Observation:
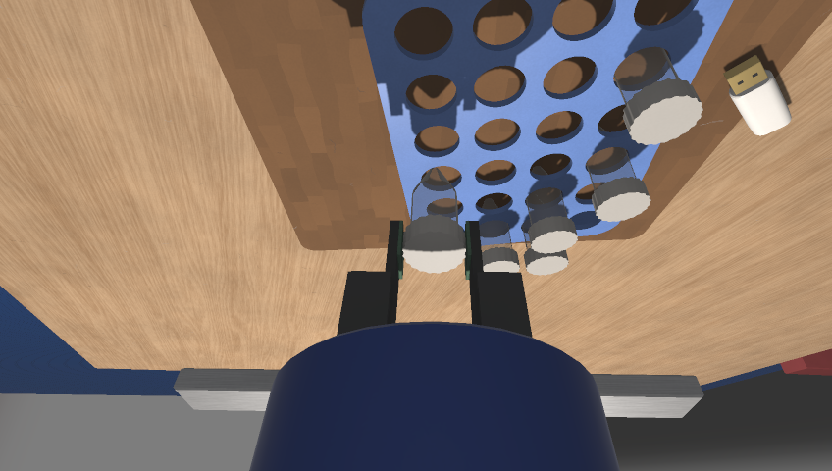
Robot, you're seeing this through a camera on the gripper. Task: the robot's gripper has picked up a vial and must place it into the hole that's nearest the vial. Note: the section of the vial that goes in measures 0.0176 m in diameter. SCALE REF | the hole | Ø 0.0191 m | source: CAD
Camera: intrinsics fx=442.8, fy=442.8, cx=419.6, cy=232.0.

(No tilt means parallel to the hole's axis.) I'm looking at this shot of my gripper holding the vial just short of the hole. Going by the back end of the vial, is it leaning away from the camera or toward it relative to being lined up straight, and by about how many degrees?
Toward the camera, 13.2°

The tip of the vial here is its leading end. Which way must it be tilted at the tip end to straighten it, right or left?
left

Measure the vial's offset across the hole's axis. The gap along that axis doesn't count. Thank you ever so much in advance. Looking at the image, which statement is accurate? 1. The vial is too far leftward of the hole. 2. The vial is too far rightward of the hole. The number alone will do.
1

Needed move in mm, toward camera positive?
6 mm

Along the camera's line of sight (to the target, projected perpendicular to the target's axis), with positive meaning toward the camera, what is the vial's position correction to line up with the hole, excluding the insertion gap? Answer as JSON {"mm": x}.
{"mm": 6}
